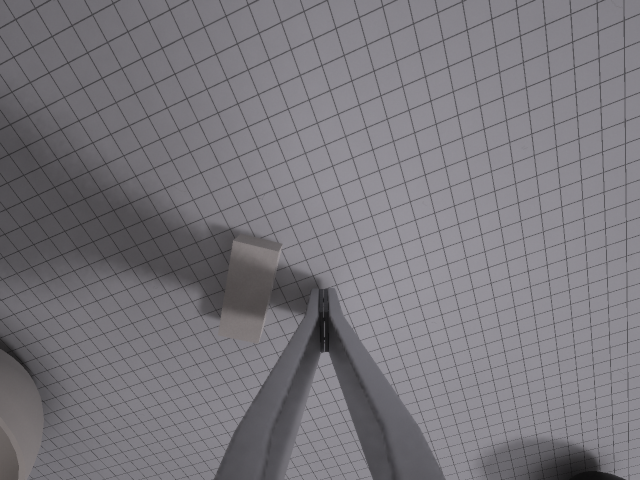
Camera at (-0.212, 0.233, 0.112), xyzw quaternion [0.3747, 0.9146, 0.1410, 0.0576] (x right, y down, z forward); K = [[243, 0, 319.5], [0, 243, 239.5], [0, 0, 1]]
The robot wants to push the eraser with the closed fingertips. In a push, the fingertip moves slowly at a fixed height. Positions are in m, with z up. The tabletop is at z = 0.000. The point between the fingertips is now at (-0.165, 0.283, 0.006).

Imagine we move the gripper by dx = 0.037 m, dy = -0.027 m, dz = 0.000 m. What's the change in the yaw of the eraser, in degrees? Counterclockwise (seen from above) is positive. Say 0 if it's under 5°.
-40
